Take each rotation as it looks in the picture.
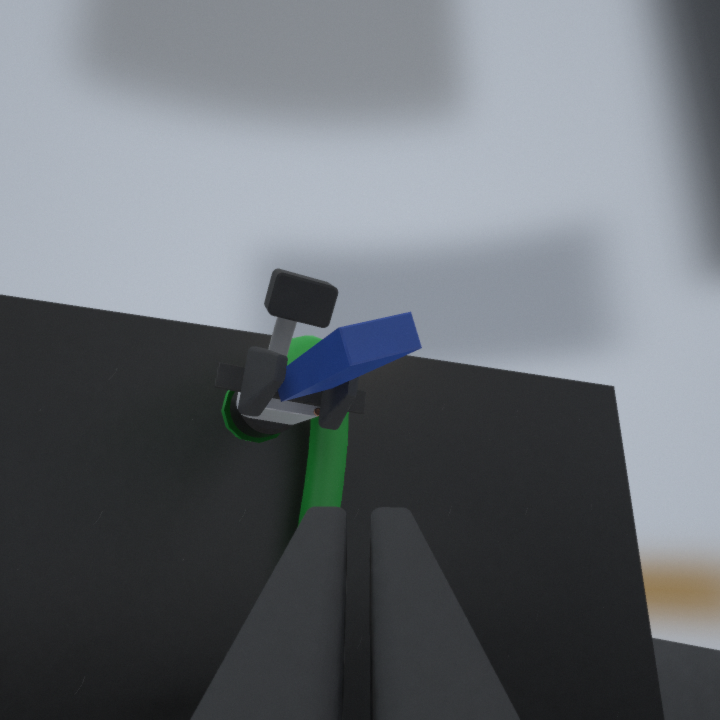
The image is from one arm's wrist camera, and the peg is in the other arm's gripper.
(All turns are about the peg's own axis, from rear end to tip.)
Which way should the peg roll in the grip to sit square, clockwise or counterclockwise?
Clockwise
